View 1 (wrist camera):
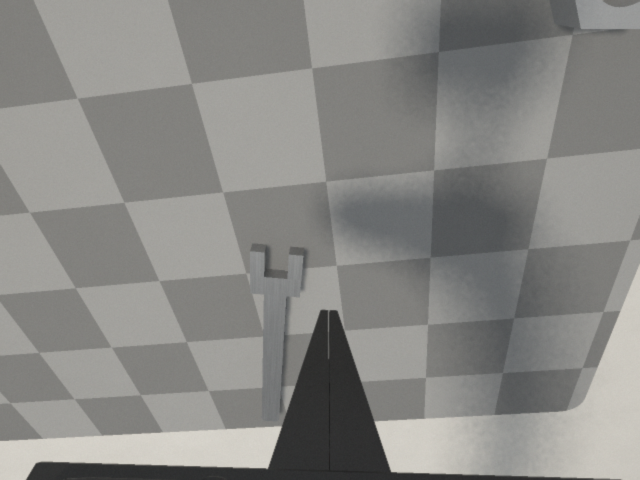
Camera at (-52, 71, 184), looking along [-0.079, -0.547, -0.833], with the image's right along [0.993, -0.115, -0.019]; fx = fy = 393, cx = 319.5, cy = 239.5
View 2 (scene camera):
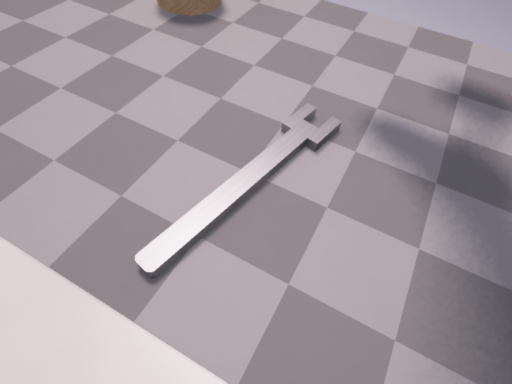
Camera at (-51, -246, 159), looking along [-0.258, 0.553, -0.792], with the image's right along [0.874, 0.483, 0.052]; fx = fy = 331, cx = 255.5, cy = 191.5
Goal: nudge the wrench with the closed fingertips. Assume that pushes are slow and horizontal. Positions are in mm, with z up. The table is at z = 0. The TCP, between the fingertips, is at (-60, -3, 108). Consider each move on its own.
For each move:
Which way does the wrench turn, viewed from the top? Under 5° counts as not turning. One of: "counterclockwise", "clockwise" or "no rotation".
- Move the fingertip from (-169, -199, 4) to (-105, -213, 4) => counterclockwise
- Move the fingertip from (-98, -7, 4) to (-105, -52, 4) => no rotation
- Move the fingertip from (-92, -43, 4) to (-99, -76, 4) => no rotation
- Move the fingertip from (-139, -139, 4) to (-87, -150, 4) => counterclockwise
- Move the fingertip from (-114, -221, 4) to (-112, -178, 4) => no rotation
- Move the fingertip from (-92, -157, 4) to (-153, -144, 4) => clockwise
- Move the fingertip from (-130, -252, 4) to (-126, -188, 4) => no rotation
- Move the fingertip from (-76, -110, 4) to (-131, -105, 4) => counterclockwise
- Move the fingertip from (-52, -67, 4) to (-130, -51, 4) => counterclockwise
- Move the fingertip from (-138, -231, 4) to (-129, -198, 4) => no rotation
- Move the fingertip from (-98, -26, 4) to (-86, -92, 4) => clockwise
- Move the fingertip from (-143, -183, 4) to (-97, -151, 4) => counterclockwise
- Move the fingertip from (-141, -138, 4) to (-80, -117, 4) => counterclockwise
